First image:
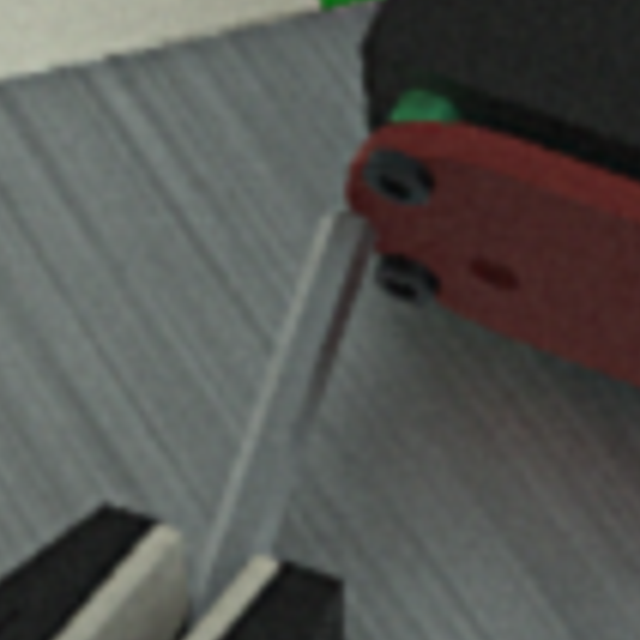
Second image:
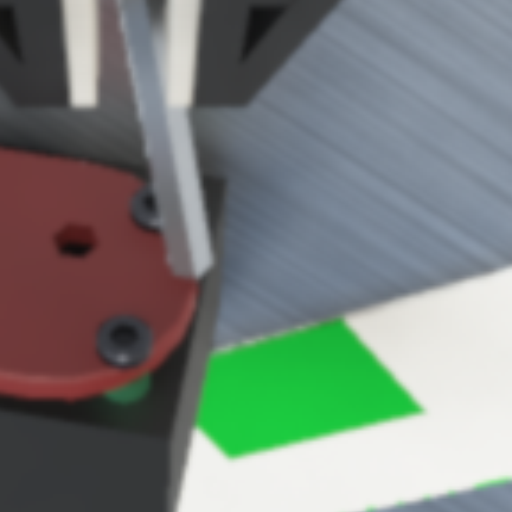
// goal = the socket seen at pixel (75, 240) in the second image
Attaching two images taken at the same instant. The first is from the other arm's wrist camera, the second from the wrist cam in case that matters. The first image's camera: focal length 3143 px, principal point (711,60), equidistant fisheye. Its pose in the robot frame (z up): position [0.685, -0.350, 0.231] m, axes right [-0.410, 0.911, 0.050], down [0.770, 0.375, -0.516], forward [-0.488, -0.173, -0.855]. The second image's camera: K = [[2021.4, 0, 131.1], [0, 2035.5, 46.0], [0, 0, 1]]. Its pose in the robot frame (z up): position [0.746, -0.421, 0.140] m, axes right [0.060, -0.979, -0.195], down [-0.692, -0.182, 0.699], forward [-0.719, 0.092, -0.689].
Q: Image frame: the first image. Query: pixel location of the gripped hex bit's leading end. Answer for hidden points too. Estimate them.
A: (350,224)

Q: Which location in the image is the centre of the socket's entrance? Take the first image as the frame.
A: (494,274)

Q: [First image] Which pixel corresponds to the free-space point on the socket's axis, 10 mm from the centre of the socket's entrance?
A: (442,382)

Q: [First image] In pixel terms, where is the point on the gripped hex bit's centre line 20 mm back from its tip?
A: (273,446)

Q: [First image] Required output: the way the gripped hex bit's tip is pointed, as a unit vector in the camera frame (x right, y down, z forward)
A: [0.23, -0.80, 0.56]

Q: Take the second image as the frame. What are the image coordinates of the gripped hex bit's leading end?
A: (190,262)

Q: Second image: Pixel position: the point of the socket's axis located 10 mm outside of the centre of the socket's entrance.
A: (74,174)

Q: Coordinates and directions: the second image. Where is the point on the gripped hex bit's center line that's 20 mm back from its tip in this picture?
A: (166,129)

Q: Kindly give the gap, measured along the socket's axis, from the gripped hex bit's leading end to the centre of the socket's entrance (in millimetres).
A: 0.7

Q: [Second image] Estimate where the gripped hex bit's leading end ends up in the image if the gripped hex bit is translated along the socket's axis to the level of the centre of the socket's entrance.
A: (190,266)

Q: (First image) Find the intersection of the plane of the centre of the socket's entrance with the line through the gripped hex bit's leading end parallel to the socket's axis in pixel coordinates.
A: (354,216)

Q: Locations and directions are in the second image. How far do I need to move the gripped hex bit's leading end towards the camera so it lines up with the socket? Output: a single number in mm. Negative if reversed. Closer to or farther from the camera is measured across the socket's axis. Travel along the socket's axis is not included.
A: -3.1

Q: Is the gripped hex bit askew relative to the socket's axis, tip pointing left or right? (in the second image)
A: right

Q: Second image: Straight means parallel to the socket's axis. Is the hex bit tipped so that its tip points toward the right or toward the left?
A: Its tip points toward the right.

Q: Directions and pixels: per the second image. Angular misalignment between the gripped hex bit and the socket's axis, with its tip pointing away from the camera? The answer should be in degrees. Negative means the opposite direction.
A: 1.5
